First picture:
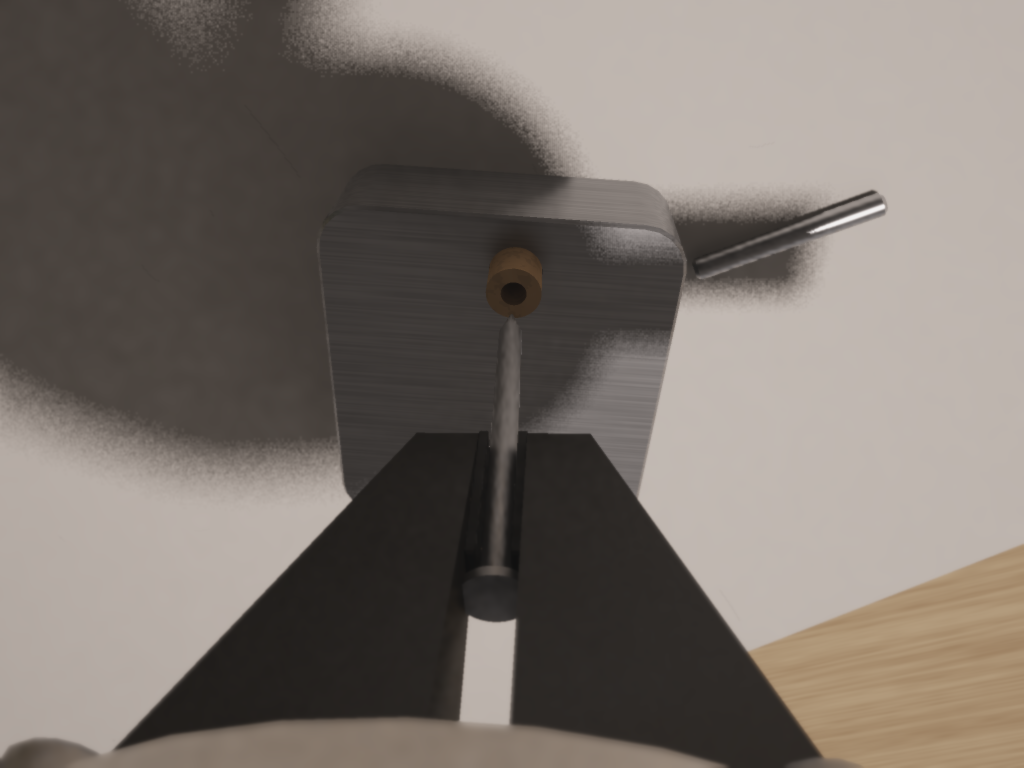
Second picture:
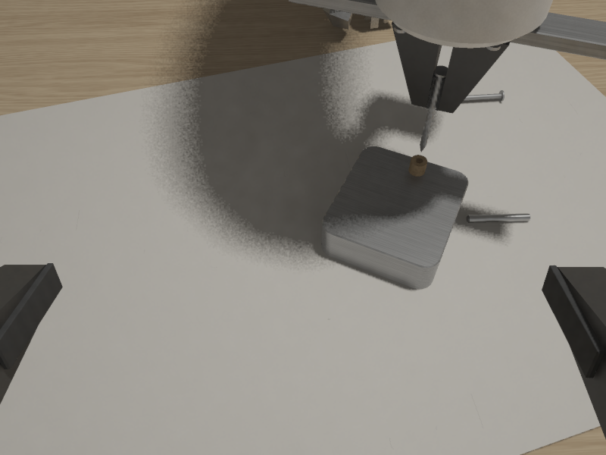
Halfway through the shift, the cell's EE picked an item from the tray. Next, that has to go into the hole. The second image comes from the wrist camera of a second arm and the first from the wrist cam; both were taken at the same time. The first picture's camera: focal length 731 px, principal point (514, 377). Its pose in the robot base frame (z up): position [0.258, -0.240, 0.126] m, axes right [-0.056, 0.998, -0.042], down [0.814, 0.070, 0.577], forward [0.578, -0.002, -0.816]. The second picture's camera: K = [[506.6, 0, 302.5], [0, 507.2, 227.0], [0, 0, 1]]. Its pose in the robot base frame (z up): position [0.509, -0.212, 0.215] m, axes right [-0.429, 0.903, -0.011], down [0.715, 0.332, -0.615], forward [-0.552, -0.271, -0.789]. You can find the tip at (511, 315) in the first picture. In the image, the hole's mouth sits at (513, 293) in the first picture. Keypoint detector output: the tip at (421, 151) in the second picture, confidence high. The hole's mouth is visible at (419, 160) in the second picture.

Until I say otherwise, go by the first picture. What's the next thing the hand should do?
It's lined up and straight, so guide it straight in.

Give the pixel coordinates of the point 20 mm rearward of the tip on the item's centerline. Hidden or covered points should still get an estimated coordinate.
(506, 400)

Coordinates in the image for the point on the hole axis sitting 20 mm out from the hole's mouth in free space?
(507, 367)

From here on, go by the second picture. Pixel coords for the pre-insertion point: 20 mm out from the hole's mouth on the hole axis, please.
(426, 131)

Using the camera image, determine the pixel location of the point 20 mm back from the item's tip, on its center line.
(428, 122)

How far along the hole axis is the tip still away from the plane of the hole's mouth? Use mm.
6.3 mm

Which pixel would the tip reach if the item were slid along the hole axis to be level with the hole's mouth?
(419, 160)

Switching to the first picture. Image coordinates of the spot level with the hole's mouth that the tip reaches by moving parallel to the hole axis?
(513, 294)

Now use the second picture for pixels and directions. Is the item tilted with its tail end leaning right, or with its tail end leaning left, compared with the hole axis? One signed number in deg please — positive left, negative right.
-1
